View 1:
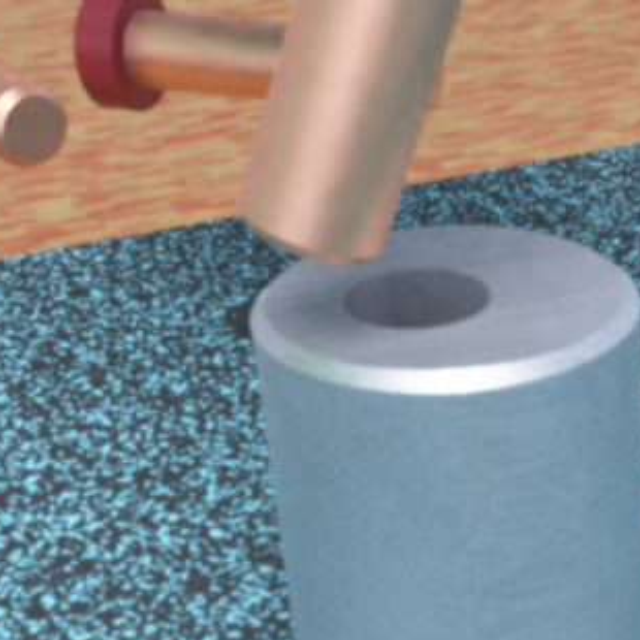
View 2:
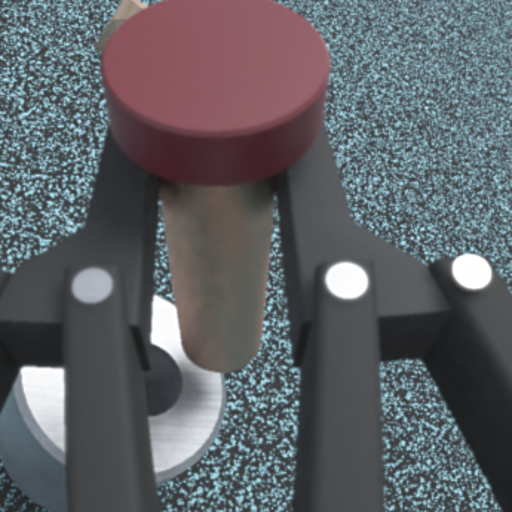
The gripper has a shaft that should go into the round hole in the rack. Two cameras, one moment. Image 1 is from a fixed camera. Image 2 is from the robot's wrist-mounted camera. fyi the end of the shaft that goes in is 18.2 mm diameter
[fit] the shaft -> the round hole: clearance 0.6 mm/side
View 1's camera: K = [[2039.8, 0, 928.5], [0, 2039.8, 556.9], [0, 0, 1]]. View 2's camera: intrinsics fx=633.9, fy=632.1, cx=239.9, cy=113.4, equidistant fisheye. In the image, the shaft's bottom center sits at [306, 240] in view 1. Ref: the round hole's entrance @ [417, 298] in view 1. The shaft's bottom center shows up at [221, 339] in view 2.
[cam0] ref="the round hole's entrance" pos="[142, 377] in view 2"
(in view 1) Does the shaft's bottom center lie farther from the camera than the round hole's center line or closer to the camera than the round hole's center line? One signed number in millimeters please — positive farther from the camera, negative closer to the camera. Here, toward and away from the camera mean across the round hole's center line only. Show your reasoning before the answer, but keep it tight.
View 1: bottom at [306, 240], round hole at [417, 298]
View 2: bottom at [221, 339], round hole at [142, 377]
Let g be the gap along the axis, d the offset away from view 1's camera, and s the offset to the right in view 1
s ≈ -12.9 mm
In view 1 it looks 7.9 mm out along the axis: 0.91 g + 0.41 d + 0.01 s = 7.9
In view 2 it looks 17.5 mm out along the axis: 0.44 g - 0.84 d - 0.33 s = 17.5
Solving: g = 12.9 mm, d = -9.0 mm
Answer: -9.0
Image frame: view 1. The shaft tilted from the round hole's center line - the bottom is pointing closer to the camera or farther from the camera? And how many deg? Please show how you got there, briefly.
If it were straight, the shaft would be seen about 68° from end-on
It's seen about 72° from end-on
Its top leans 72 - 68 = 4° farther from the camera, so its bottom points closer to the camera
Answer: 4° closer
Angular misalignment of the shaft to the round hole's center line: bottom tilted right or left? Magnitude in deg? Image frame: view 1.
22° left
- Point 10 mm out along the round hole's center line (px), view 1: [410, 227]
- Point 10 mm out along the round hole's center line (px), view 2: [154, 362]
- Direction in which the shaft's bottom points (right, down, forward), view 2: [-0.01, 0.72, 0.69]
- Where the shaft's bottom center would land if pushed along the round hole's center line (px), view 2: [201, 360]
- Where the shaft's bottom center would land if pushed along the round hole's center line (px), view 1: [318, 334]
